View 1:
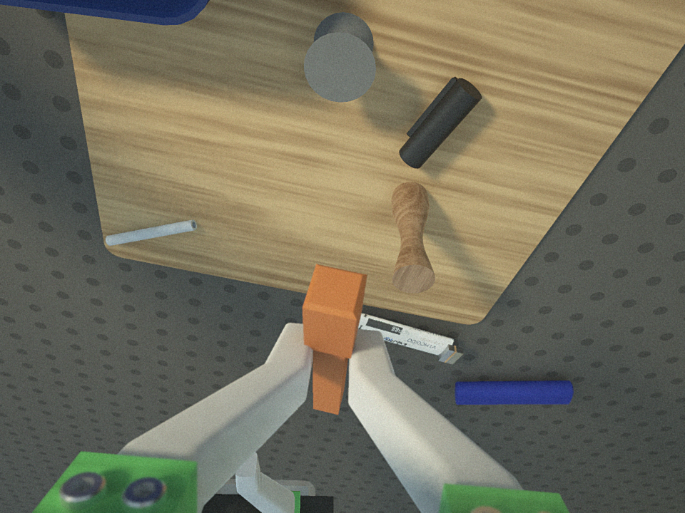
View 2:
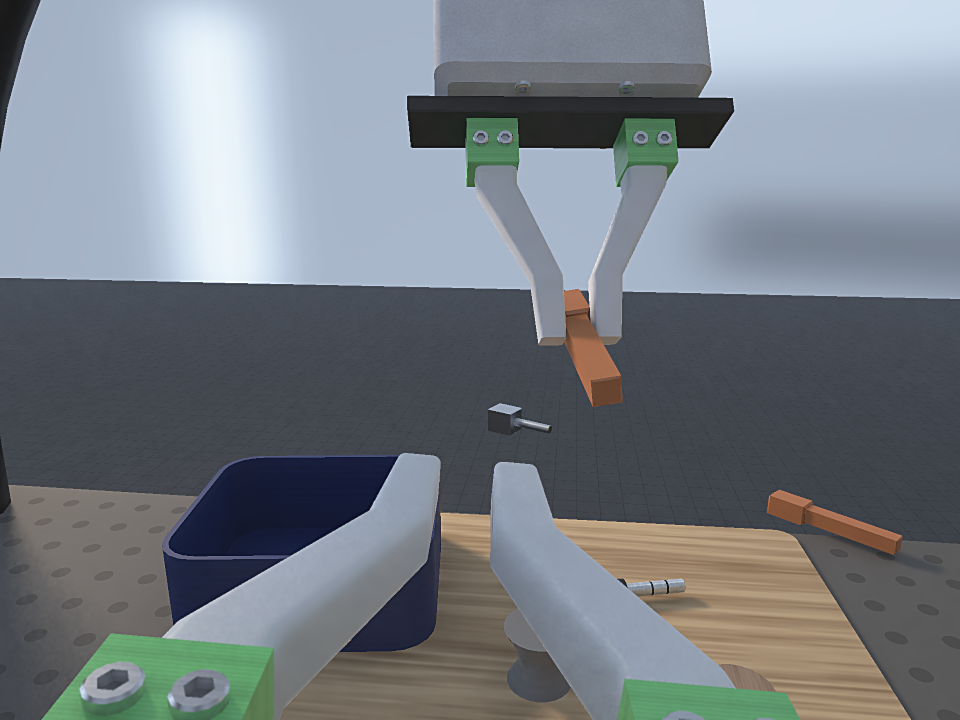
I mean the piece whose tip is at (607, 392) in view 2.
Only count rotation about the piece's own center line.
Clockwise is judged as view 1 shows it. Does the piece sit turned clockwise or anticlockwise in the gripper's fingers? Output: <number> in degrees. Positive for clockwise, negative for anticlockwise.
9
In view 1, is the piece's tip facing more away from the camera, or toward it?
away
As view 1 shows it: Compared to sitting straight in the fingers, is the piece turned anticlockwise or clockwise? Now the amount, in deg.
clockwise, 9°
